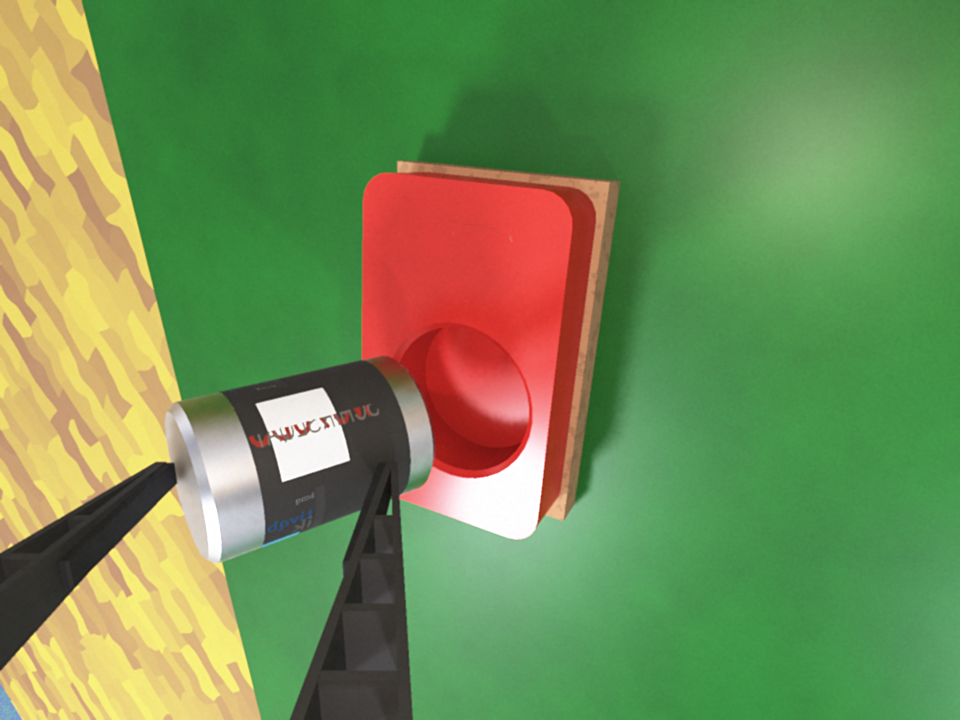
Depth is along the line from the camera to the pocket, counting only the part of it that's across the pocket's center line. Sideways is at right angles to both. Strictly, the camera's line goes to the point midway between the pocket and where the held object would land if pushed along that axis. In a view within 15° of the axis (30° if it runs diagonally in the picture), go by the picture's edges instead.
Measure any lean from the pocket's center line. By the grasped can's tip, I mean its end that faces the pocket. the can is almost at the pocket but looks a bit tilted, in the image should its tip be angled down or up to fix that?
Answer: its tip should be angled up.

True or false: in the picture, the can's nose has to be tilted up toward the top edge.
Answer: True

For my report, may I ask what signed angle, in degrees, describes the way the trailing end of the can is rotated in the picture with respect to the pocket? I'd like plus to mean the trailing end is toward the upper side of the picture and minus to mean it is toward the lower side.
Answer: +15°

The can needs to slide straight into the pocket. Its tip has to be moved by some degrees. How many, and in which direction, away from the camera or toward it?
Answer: 22 degrees, away from the camera.

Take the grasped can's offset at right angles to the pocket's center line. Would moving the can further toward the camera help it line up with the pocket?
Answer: Yes

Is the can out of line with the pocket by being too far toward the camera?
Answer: No

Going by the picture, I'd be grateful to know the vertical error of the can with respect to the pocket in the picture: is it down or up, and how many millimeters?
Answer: Up, 4.6 mm

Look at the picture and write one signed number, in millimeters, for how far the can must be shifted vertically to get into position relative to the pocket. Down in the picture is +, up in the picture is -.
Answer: +4.6 mm
